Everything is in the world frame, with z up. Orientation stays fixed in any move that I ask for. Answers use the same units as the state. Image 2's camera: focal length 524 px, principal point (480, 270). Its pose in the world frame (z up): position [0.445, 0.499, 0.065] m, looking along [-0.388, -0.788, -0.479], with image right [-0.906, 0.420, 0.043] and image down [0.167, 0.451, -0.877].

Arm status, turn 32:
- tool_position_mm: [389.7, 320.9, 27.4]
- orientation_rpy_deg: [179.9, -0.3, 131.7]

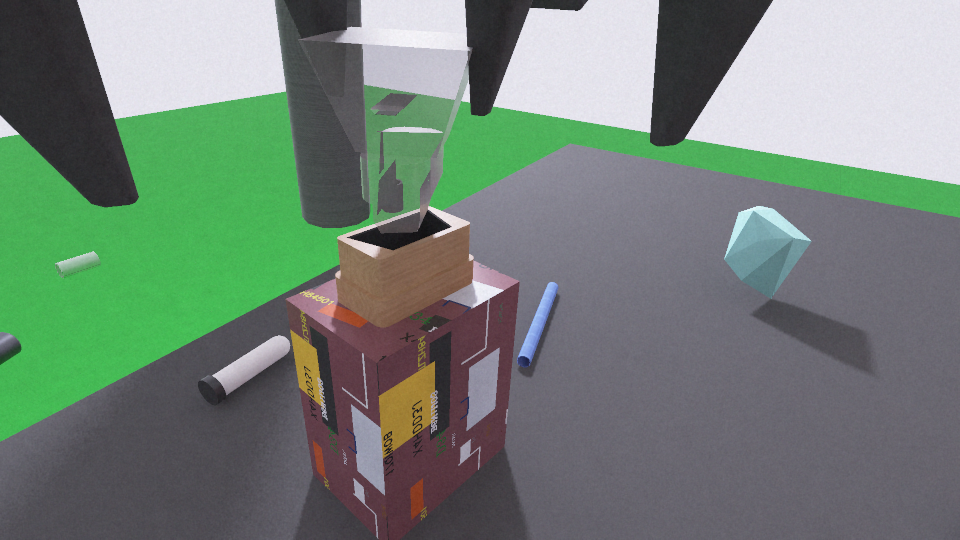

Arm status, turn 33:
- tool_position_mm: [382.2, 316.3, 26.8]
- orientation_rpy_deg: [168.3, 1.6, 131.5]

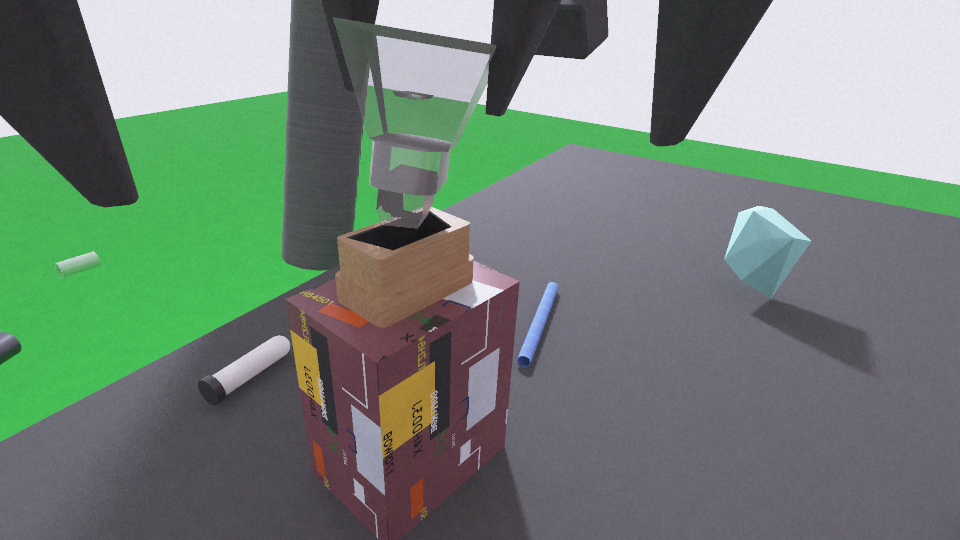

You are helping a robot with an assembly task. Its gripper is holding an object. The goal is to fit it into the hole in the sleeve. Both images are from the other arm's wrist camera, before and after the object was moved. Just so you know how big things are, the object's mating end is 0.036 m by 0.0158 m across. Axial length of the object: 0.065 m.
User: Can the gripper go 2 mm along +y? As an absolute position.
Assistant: [382.2, 318.3, 26.8]
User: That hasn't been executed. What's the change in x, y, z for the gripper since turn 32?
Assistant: [-7.5, -4.6, -0.6]
